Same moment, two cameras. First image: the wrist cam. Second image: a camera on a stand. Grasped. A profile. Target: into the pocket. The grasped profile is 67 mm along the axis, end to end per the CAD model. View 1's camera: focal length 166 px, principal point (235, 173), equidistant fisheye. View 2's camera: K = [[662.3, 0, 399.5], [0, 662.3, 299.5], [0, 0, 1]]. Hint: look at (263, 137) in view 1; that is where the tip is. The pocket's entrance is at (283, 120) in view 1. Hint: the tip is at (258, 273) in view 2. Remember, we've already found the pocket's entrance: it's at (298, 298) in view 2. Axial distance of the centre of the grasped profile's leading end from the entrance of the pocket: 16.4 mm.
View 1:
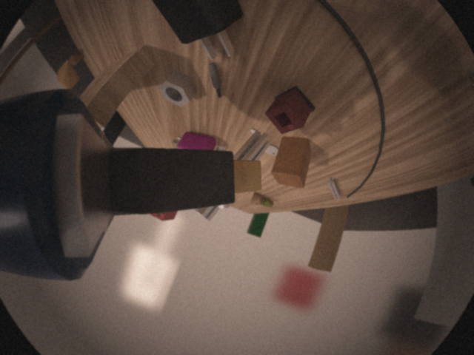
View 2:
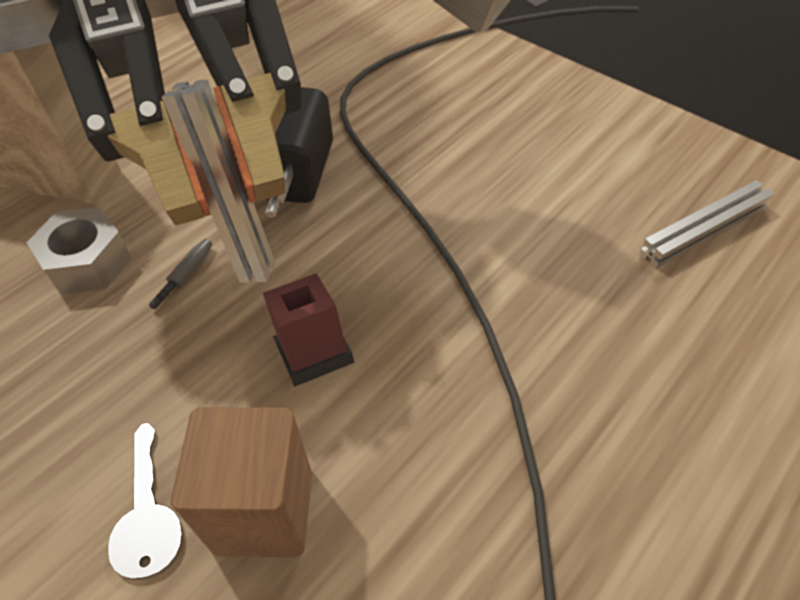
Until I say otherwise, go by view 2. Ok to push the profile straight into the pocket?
No. Swing the profile's rear end 3° right and 3° toward the camera, pivoting on its tip. Turn it 34° counterclockwise, as seen from its rear end. Shift the profile 0.0109 m right and 0.0008 m away from the camera. Then guide it straight in.
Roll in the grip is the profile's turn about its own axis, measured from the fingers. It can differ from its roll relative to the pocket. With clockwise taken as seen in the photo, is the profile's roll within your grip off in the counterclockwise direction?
No
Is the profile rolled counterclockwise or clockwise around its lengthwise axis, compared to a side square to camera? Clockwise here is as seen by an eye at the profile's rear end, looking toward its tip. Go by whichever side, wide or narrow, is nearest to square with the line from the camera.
clockwise
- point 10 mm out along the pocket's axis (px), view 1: (278, 128)
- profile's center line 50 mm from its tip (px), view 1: (218, 191)
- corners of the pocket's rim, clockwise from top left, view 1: (273, 116), (284, 111), (293, 123), (282, 127)
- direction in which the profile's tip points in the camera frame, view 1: [0.59, -0.72, 0.36]
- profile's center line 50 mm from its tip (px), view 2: (206, 141)
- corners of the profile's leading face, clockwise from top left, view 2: (249, 264), (275, 263), (266, 281), (239, 282)
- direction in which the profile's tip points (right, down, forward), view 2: [0.18, 0.76, 0.62]
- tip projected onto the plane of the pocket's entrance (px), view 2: (269, 308)
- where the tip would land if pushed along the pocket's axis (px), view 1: (272, 123)
